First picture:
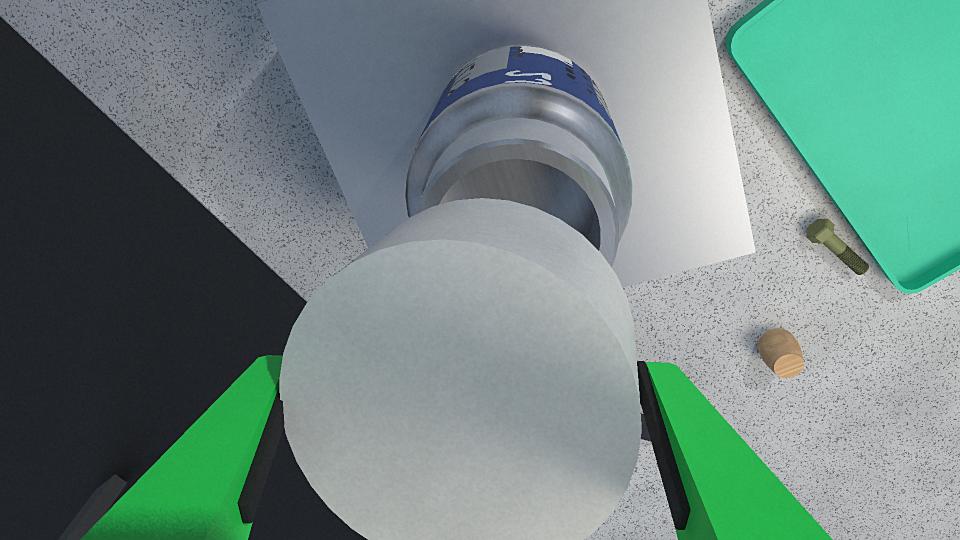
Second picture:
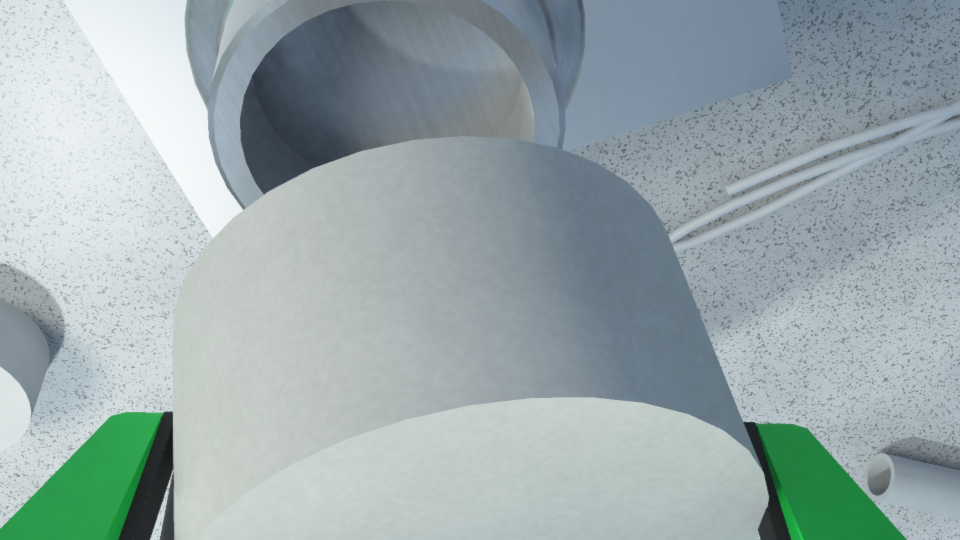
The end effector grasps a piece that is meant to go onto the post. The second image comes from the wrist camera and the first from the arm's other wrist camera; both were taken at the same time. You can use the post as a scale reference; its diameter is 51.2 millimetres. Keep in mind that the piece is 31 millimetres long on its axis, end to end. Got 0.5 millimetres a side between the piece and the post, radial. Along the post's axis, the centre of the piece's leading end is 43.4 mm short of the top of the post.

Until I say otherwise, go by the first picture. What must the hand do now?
Swing the piece's back end 7° right and 10° to the far side, pivoting on its leading end. Move the piece 4.5 mm right and 2.2 mm to the near side. Then guide it straight on.
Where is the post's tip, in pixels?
[515, 240]
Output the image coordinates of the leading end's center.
[487, 340]
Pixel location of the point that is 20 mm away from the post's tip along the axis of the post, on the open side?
[513, 277]
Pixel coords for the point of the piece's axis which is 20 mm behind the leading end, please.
[466, 386]
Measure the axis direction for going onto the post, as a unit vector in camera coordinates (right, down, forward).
[0.07, -0.45, 0.89]
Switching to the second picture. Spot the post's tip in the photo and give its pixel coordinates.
[388, 136]
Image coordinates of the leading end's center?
[430, 324]
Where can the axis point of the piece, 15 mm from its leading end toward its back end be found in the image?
[452, 434]
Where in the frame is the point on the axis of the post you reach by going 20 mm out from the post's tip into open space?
[389, 218]
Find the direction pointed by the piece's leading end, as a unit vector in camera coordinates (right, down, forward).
[-0.18, -0.74, 0.65]
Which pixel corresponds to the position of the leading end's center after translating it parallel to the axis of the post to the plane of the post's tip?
[420, 124]
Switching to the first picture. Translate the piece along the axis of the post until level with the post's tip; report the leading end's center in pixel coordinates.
[496, 246]
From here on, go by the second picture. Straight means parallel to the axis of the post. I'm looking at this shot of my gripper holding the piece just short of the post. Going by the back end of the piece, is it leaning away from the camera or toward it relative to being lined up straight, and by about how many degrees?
Away from the camera, 10°
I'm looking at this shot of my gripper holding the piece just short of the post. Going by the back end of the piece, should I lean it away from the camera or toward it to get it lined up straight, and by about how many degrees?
Toward the camera, 10°
